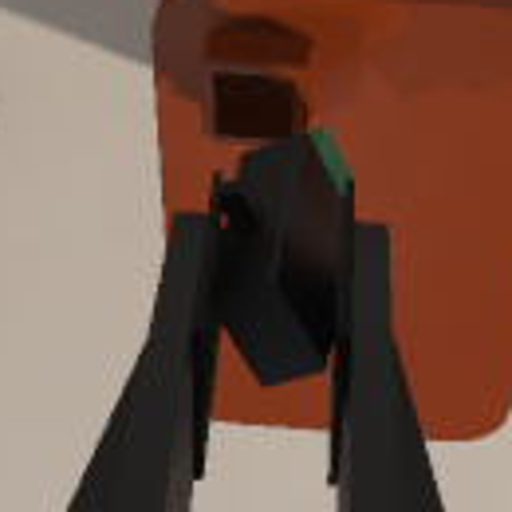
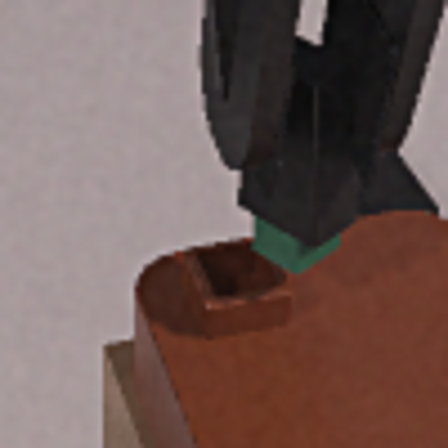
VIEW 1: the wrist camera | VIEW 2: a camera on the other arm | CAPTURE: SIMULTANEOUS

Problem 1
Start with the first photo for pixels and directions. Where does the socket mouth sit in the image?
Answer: (254, 107)
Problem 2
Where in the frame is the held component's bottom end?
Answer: (308, 162)
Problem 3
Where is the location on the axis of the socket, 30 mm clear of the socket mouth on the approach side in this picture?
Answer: (210, 312)
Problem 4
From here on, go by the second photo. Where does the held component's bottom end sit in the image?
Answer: (295, 249)
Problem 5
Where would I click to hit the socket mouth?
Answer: (237, 269)
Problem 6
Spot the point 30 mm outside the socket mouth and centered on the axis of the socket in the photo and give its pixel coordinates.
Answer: (252, 77)
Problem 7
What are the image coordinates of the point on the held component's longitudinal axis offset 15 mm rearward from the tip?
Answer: (297, 149)
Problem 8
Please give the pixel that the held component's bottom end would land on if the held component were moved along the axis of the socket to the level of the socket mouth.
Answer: (292, 276)
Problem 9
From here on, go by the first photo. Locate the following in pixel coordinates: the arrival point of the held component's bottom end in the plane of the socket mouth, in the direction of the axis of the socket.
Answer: (312, 134)
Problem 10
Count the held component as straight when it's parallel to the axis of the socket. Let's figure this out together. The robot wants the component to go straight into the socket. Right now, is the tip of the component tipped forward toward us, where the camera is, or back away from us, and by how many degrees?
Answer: Back away from us, 5.5 degrees.
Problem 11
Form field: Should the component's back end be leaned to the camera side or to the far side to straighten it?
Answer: The back end should be leaned 5.5° to the far side.
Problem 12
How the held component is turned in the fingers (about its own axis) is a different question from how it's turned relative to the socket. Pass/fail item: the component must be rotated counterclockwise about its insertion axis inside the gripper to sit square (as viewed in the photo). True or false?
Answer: False
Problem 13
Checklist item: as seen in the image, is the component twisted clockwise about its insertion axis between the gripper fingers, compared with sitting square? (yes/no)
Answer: No
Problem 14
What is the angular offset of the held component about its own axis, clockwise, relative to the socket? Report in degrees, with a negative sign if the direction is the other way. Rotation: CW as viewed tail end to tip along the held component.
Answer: -27.5
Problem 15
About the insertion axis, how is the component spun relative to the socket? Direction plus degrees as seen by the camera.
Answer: CCW 27.5°
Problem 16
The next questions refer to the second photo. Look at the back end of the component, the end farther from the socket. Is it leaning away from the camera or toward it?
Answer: Away
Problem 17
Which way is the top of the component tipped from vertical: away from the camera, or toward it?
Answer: away
